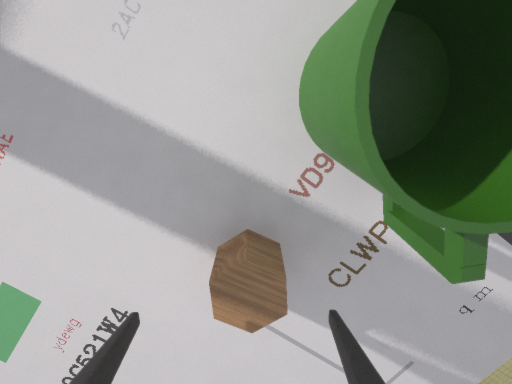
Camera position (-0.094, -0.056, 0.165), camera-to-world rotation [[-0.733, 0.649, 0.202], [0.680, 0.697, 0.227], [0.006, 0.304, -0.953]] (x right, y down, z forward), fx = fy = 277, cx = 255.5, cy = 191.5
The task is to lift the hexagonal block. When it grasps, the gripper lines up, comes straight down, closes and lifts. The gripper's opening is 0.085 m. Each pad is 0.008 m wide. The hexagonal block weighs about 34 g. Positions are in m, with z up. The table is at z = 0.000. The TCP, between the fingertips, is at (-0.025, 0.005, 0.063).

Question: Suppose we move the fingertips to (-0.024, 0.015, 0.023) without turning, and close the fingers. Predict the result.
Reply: It's held firmly, and lifts cleanly.

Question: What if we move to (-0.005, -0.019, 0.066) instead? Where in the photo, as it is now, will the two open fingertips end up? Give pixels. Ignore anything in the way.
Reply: (63, 315) and (259, 313)

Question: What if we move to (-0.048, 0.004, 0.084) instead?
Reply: (156, 323) and (393, 320)

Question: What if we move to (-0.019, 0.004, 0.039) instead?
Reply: (149, 290) and (308, 288)

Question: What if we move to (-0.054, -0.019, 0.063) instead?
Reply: (141, 243) and (348, 241)

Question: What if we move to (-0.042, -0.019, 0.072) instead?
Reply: (111, 273) and (332, 271)

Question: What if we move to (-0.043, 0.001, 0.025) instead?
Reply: (181, 246) and (331, 244)
